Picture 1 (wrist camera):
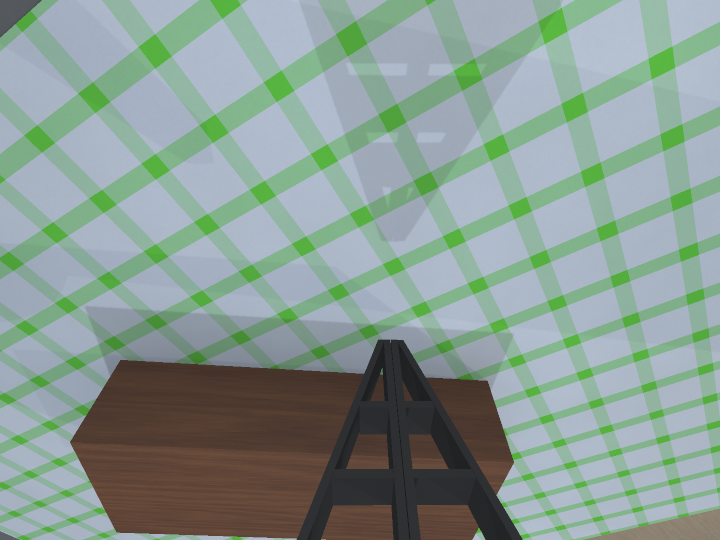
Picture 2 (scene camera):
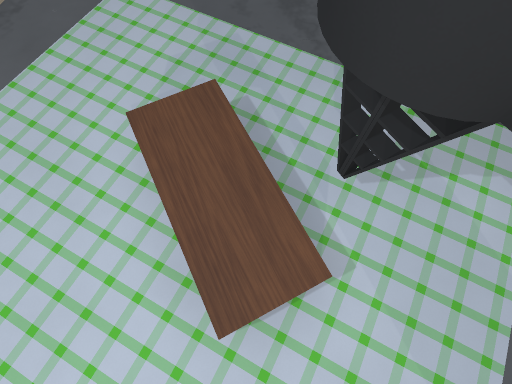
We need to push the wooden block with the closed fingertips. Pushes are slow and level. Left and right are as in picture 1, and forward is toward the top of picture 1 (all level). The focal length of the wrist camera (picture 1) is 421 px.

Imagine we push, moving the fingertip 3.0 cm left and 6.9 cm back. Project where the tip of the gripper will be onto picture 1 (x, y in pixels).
[305, 479]

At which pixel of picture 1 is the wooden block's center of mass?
[302, 456]

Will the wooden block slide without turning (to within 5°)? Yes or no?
Yes
